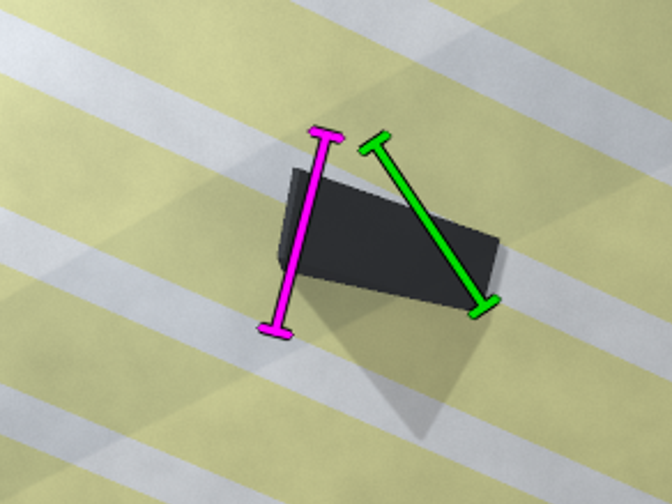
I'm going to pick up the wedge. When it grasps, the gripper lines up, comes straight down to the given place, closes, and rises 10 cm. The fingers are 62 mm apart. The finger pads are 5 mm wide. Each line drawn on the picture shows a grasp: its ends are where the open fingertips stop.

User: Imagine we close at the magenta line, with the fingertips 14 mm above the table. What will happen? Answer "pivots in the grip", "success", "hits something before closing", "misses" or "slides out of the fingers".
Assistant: success
